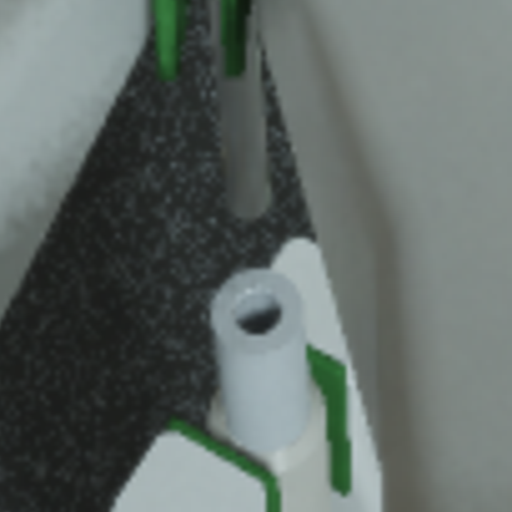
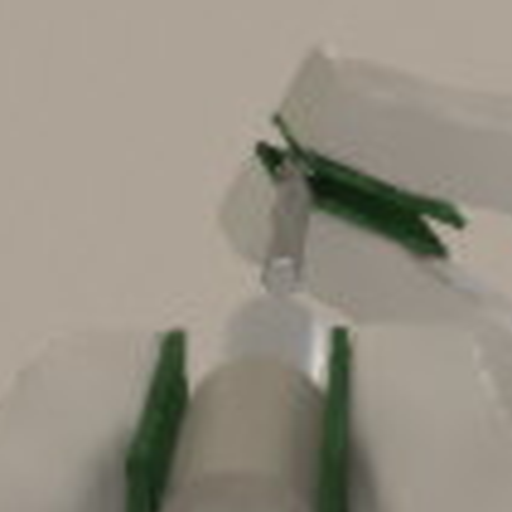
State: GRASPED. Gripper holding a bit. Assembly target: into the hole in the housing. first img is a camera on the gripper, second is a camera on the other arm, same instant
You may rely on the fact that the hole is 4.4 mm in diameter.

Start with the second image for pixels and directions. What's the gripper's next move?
It's lined up and straight, so slide it straight in.
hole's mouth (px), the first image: [257, 311]
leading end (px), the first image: [249, 203]
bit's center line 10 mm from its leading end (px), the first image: [243, 133]
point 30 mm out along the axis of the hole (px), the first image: [238, 112]
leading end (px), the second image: [281, 278]
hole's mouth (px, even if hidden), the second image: [272, 340]
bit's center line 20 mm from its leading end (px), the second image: [290, 218]
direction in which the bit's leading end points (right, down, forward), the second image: [0.01, 0.22, -0.98]
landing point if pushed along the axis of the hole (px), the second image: [270, 341]
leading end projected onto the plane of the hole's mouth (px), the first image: [259, 309]
